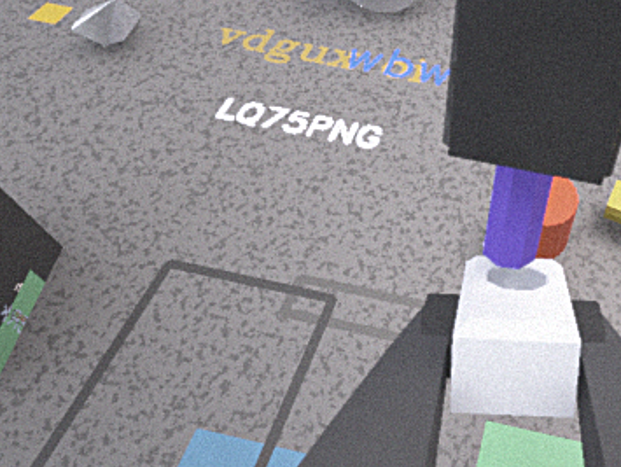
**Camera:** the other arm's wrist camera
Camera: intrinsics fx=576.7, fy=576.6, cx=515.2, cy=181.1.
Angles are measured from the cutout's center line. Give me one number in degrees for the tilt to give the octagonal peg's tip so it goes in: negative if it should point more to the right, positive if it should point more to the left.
-6°
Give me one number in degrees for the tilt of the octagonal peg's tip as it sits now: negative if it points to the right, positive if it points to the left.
+6°
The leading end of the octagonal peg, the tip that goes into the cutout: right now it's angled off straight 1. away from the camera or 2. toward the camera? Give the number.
1
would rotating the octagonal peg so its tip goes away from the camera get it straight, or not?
no
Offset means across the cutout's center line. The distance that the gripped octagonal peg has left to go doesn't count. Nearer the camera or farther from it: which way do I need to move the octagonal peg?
Nearer the camera.
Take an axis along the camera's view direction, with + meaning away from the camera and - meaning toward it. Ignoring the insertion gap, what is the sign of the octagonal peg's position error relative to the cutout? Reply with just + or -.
+
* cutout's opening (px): (517, 276)
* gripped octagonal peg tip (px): (508, 252)
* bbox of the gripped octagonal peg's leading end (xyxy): [484, 236, 532, 269]
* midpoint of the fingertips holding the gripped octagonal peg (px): (533, 126)
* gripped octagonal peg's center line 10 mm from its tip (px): (516, 212)
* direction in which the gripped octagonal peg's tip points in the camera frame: [-0.15, 0.82, 0.55]
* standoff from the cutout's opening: 4 mm
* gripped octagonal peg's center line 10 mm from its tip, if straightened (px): (511, 203)
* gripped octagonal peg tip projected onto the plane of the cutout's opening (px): (507, 269)
